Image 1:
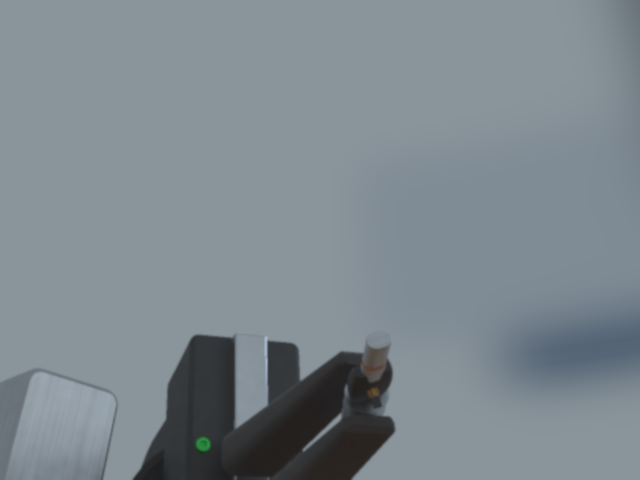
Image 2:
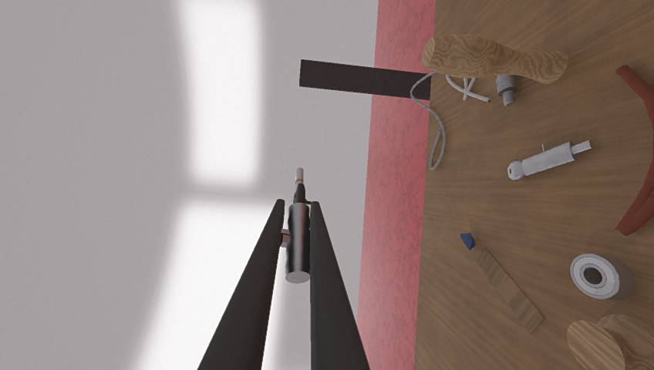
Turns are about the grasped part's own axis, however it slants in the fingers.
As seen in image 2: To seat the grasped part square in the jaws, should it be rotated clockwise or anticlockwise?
anticlockwise
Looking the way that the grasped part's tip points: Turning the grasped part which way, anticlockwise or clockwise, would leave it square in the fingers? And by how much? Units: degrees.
15° anticlockwise
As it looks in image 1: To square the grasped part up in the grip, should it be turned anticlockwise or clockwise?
clockwise
